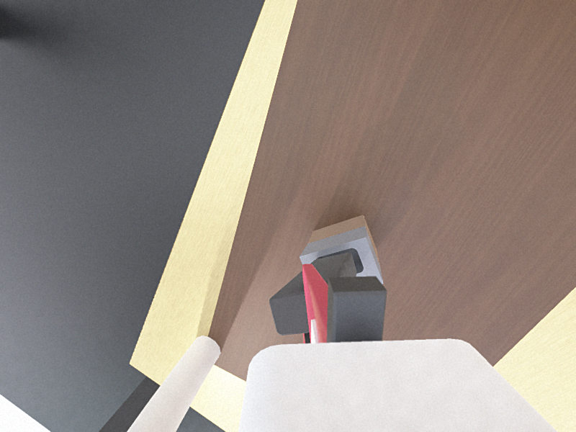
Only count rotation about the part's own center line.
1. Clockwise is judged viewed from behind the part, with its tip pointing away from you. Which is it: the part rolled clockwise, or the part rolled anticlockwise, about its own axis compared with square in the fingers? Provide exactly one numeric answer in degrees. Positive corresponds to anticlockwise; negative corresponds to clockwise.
20

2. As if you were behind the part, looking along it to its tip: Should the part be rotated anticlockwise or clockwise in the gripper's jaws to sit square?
Clockwise
